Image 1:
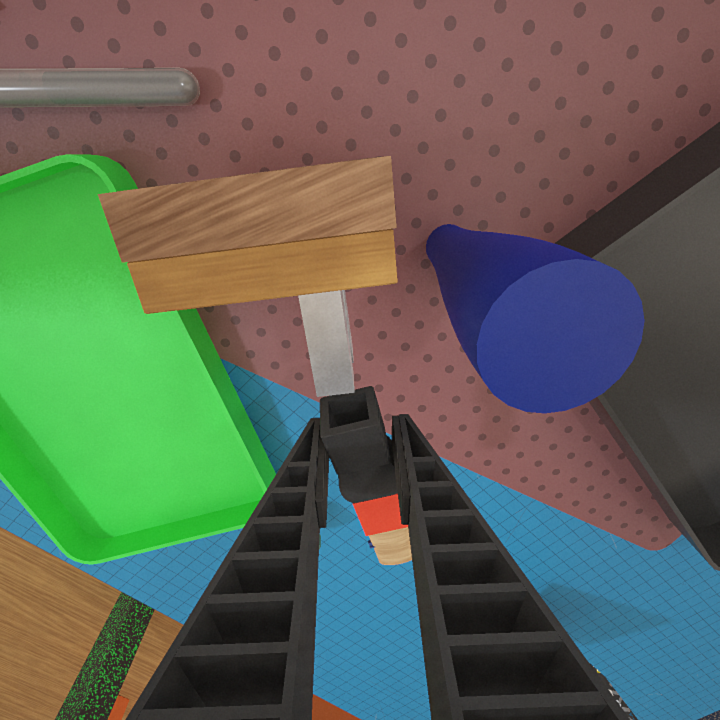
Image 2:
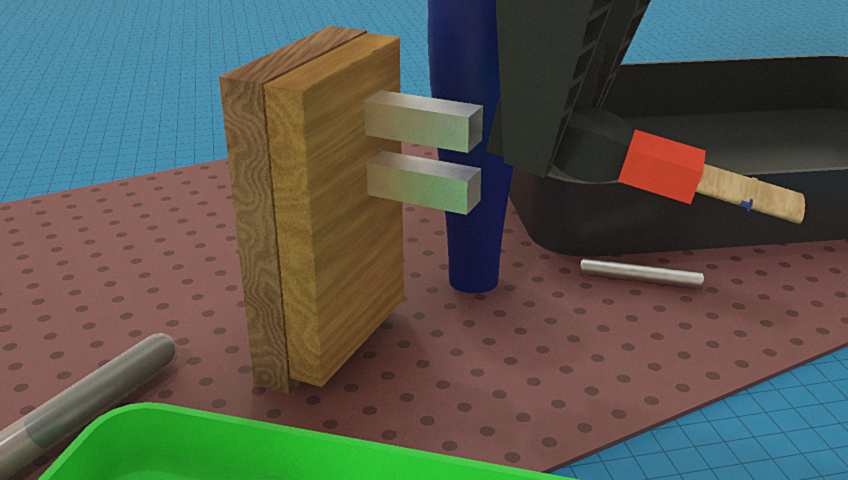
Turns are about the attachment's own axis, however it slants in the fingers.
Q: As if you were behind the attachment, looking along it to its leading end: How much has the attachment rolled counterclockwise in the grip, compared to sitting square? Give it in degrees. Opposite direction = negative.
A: -4
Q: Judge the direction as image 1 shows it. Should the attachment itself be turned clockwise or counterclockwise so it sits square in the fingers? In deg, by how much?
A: 4 deg clockwise
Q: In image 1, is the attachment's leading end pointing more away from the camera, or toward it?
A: Toward
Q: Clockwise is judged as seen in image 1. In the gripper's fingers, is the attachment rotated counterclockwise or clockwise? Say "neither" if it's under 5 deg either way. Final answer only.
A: neither
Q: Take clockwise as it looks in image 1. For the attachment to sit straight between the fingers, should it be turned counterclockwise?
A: No
